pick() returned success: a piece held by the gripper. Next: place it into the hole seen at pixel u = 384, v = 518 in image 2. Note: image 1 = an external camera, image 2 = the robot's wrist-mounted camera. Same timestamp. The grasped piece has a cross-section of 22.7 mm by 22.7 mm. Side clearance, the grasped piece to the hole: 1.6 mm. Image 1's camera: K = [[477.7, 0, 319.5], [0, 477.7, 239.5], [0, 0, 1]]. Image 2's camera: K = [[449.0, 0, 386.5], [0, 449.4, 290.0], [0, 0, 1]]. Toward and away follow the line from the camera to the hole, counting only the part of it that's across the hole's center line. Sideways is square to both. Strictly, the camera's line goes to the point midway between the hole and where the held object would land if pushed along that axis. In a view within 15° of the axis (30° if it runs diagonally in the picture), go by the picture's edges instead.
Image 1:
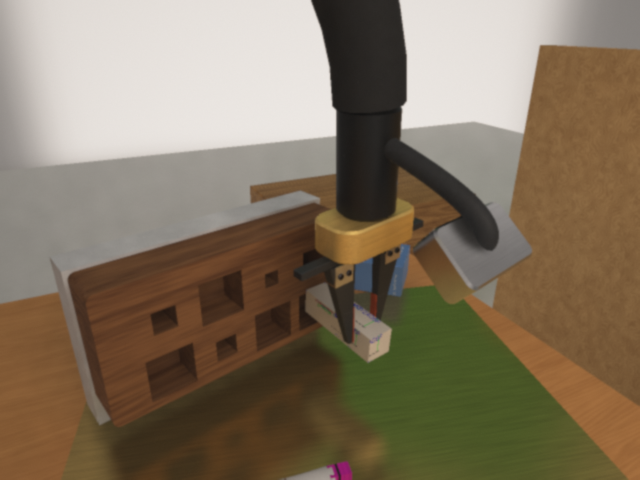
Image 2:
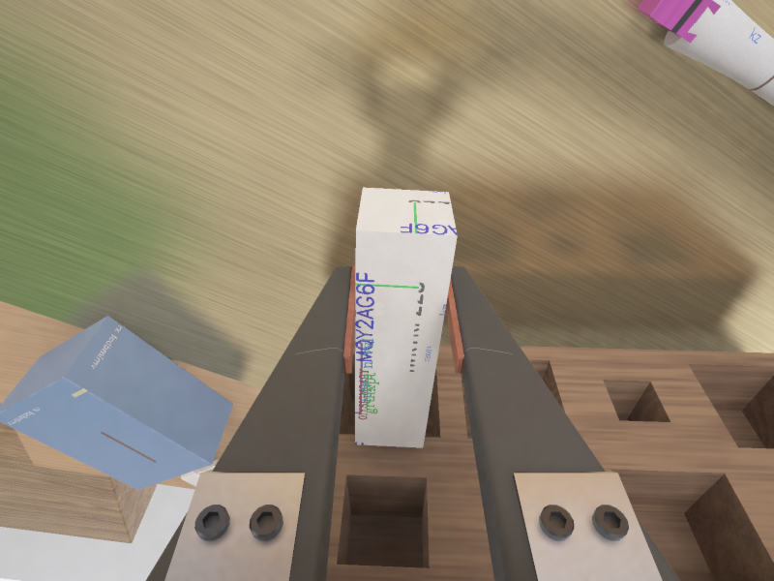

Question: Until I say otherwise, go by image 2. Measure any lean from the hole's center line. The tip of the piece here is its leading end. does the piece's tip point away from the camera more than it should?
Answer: no
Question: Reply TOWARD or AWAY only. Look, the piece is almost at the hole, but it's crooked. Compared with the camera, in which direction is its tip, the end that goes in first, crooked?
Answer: TOWARD
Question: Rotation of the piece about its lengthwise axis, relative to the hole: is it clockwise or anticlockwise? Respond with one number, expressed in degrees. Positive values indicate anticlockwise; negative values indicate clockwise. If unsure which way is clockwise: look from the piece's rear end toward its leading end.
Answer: 1
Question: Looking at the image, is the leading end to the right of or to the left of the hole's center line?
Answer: right
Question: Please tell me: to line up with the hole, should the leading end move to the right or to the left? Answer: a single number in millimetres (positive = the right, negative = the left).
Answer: -1.6
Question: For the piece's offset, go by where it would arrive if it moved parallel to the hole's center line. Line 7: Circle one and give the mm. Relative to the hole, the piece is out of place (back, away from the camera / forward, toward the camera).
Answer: Back, away from the camera, 33.2 mm
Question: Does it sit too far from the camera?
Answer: Yes.
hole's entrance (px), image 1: [314, 262]
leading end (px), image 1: [315, 296]
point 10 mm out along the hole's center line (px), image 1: [322, 266]
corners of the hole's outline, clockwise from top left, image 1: [302, 253], [326, 244], [325, 271], [303, 280]
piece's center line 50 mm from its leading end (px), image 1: [353, 325]
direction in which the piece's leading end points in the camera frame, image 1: [-0.62, -0.39, 0.69]
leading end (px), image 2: [389, 417]
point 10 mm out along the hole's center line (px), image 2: [384, 503]
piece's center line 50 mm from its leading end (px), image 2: [398, 308]
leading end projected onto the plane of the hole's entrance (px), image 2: [389, 421]
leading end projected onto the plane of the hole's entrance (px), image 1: [314, 295]
